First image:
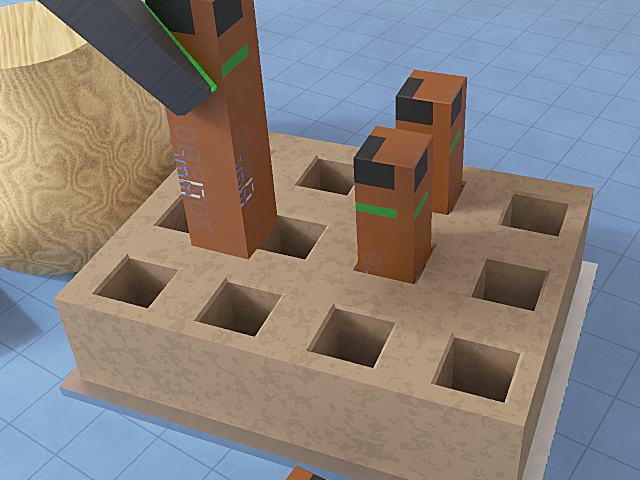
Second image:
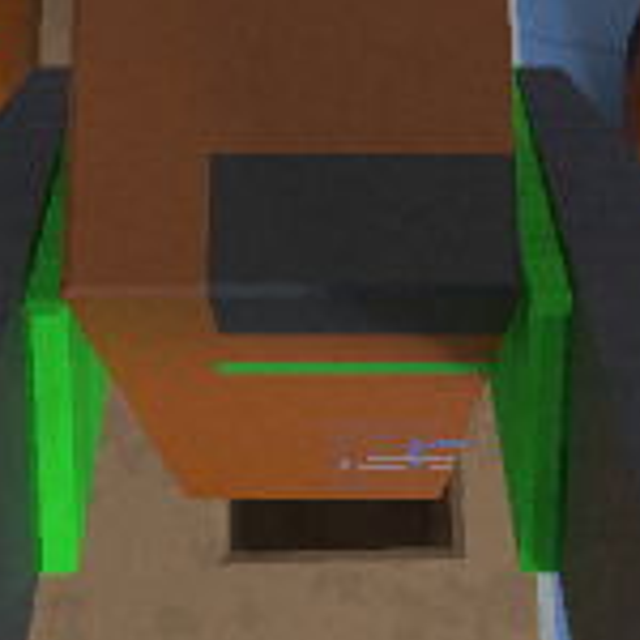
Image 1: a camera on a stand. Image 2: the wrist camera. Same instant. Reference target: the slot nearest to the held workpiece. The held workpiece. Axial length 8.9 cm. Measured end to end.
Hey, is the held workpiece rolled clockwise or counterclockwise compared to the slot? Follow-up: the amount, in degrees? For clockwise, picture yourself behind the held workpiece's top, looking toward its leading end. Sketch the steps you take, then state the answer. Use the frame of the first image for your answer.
Across its leading end, its midline runs from (209, 228) to (262, 241)
Matched to the slot, that would run from (208, 228) to (262, 240)
So it's rolled about 1° clockwise
Answer: clockwise, 1°
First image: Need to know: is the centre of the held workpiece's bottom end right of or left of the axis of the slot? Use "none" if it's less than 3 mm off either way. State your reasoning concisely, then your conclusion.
Leading end at (235, 234), slot at (240, 305)
Gap along the axis ≈ 31.4 mm
Pushed straight in, it lands at (246, 302)
Its miss has a component of 6.3 px right
Scale that way ≈ 2.77 px/mm
Offset = 6.3 / 2.77 = 2.3 mm
Answer: none
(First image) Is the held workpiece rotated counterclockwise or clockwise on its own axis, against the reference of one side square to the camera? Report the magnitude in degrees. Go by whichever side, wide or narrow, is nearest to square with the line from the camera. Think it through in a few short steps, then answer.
Across its leading end, its midline runs from (209, 228) to (262, 241)
Square to the camera, that would run from (205, 239) to (265, 230)
So it's rolled about 34° clockwise
Answer: clockwise, 34°
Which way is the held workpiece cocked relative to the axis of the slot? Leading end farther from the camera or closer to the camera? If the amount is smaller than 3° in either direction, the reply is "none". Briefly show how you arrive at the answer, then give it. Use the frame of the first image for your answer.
Leading end at (235, 234)
50 mm back along its center line: (216, 105)
If it were straight, that would be at (215, 106)
The difference has a component of 1.0 px farther from the camera
At about 1.62 px/mm, that's 1.0 / 1.62 = 0.6 mm
Its top leans asin(0.6 / 50) = 1° that way, so its leading end points closer to the camera
Answer: none
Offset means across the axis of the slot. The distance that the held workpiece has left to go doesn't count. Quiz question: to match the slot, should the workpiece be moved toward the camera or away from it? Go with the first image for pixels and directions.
Toward it
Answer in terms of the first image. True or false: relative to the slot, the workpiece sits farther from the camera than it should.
True
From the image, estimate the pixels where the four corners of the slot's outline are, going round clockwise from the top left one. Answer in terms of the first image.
(227, 279), (281, 292), (254, 334), (198, 319)
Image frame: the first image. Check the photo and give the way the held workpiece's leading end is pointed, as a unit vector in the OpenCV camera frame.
[0.06, 0.79, 0.61]
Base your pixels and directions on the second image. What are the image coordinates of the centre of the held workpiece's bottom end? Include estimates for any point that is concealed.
(313, 373)
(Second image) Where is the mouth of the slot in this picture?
(337, 434)
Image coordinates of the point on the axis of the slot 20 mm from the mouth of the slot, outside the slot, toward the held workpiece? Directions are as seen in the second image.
(340, 404)
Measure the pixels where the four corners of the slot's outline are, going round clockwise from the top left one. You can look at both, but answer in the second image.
(226, 325), (443, 321), (453, 546), (228, 551)
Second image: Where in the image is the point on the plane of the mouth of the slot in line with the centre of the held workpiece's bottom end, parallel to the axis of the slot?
(313, 424)
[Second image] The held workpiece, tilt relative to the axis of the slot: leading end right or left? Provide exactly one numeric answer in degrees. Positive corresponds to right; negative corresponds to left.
1
